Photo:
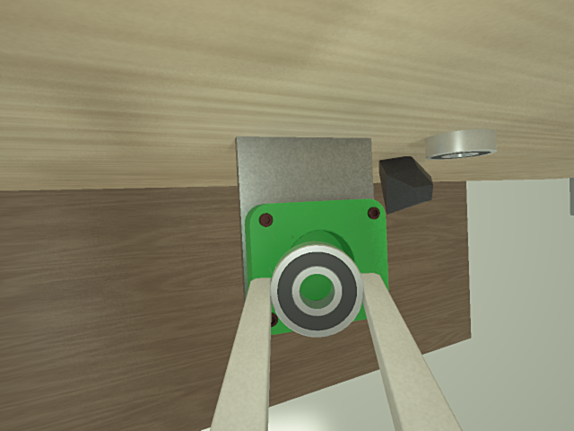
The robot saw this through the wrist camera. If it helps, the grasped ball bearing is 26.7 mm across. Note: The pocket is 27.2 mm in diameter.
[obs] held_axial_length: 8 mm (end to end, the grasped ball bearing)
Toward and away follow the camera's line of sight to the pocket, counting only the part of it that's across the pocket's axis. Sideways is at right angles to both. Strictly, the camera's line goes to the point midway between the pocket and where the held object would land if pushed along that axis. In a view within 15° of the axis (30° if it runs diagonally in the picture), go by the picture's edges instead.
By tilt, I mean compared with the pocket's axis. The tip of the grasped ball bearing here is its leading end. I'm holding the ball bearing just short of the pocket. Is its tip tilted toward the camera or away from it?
Away from the camera.
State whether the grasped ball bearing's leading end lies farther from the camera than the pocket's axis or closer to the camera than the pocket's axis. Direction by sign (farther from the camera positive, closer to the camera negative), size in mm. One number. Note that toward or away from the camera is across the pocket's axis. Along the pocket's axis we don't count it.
-7
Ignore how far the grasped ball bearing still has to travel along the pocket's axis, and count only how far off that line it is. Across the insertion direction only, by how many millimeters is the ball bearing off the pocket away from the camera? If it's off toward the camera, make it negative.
-7 mm
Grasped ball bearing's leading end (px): (315, 284)
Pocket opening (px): (321, 268)
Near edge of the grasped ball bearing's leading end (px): (276, 263)
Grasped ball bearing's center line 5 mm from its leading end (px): (316, 288)
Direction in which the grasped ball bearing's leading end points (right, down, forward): [0.01, -0.04, 1.00]
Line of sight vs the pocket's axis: 25 degrees
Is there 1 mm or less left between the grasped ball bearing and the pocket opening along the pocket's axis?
No
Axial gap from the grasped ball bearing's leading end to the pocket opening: 15 mm
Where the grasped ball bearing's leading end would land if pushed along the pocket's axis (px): (298, 275)
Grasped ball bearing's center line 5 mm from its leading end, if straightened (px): (321, 288)
